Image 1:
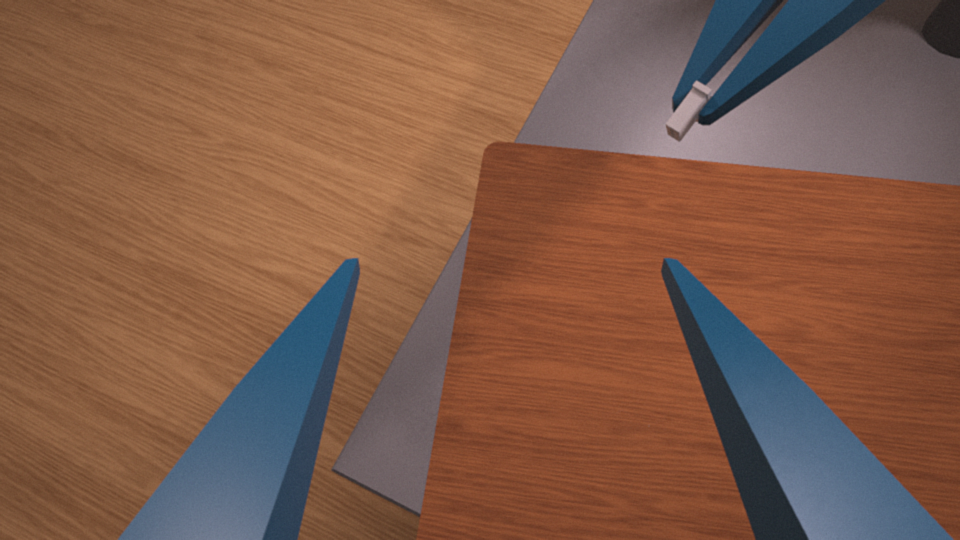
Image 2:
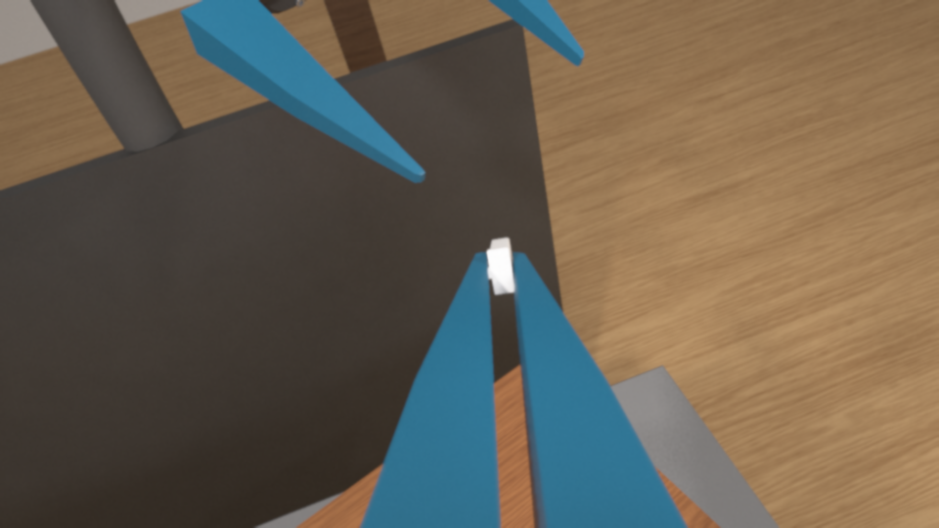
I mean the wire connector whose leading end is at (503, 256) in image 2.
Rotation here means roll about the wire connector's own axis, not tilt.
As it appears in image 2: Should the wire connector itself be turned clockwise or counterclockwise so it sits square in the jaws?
clockwise
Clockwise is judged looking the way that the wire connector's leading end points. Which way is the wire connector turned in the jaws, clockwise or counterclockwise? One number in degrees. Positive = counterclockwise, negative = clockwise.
10.3
